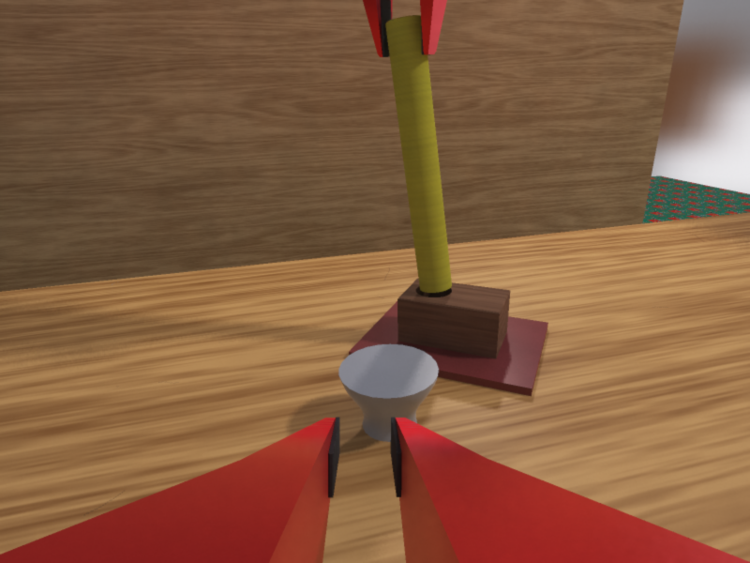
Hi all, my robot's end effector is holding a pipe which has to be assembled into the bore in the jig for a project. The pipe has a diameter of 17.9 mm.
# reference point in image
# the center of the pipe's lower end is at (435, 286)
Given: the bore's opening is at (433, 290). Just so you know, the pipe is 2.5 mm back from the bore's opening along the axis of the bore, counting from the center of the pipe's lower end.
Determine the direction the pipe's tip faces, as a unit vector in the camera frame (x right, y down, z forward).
[0.15, 0.93, 0.33]

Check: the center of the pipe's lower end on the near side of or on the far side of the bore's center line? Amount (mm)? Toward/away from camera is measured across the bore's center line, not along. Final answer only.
0.8 mm to the near side

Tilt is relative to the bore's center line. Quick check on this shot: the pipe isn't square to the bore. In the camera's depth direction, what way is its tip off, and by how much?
Toward the camera, 2°

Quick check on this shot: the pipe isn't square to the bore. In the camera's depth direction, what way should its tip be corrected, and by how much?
Away from the camera, 2°

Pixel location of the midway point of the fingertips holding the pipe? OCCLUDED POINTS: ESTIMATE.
(406, 55)

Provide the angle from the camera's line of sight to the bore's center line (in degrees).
67

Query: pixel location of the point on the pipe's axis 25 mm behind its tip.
(430, 243)

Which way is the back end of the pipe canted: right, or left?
It's canted left.

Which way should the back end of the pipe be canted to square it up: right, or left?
It should be canted right.

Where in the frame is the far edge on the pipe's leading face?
(435, 281)
